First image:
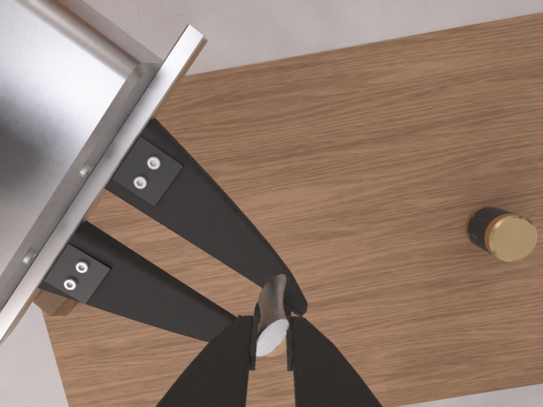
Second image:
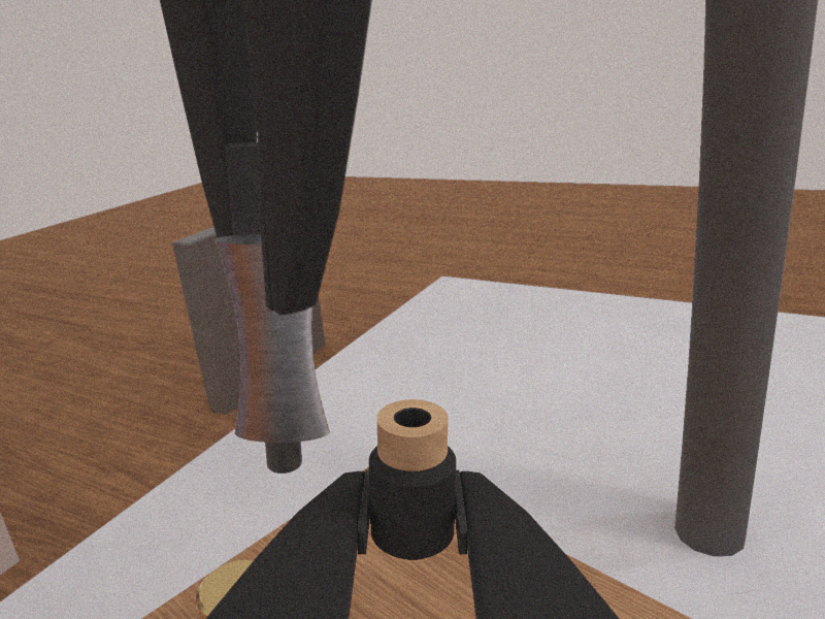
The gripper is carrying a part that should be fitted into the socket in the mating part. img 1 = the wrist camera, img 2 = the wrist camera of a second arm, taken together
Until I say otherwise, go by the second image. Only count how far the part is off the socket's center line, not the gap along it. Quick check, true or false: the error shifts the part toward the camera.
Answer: True

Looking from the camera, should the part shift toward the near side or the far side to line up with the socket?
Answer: Far side

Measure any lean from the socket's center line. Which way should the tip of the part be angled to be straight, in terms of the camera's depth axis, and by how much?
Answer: Away from the camera, 2°
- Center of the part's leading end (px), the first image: [272, 282]
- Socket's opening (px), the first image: [270, 342]
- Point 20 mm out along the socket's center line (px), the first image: [268, 379]
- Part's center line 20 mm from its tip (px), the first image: [271, 313]
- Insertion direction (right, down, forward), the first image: [0.04, -0.24, 0.97]
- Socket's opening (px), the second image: [412, 417]
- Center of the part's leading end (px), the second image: [284, 464]
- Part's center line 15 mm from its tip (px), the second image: [277, 366]
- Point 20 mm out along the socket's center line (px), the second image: [412, 299]
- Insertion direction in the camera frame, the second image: [0.00, 0.93, 0.37]
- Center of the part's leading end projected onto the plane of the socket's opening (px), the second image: [284, 465]
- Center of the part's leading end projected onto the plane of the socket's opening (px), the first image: [272, 282]
